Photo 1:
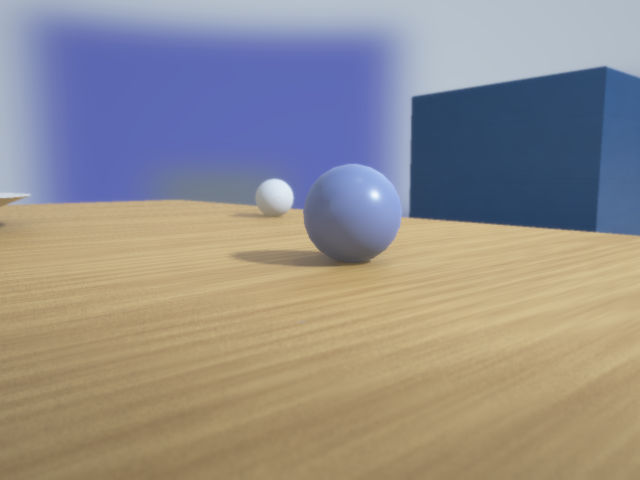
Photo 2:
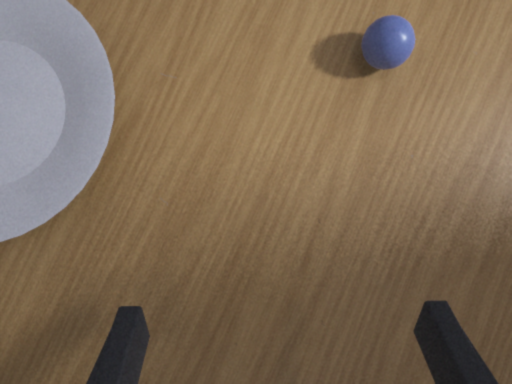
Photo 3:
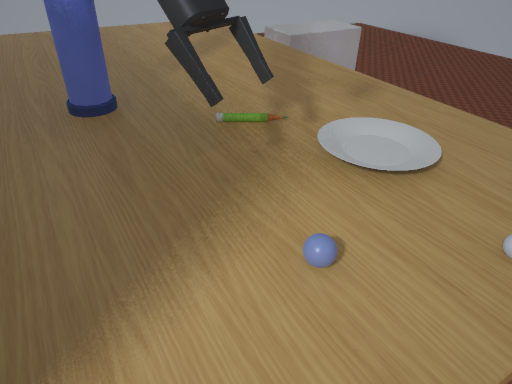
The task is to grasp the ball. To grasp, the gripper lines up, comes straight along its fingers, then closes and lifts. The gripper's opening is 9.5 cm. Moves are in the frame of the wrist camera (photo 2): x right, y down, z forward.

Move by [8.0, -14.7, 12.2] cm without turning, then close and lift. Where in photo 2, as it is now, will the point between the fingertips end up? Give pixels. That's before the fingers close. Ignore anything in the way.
[387, 41]

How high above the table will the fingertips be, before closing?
2.1 cm

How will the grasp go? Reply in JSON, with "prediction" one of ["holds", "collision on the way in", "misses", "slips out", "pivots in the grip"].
{"prediction": "holds"}

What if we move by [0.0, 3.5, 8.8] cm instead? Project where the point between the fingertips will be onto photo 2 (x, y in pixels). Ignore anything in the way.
[271, 326]
